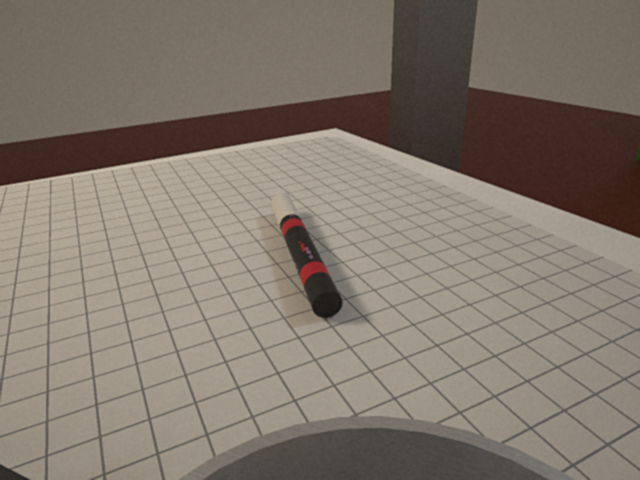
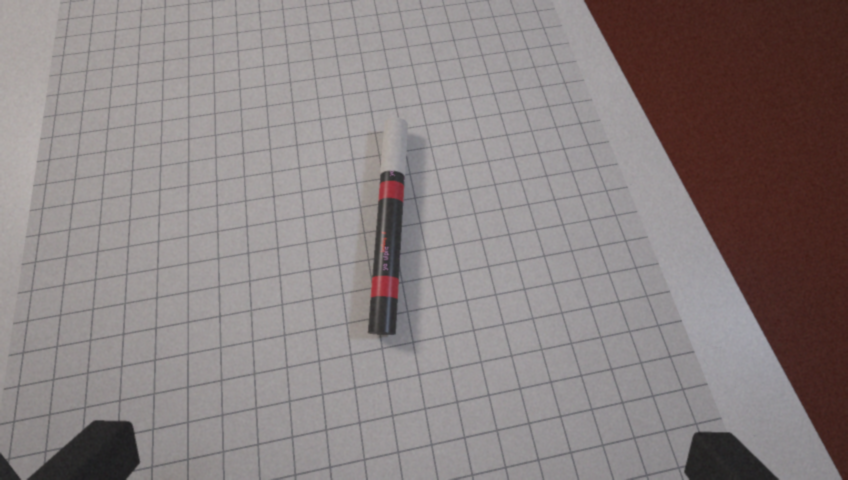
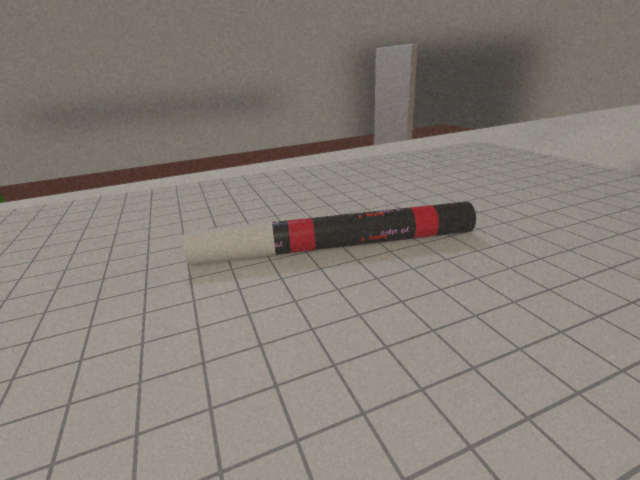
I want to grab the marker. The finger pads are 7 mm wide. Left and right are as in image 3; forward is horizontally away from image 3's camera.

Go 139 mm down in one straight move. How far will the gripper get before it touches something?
All the way
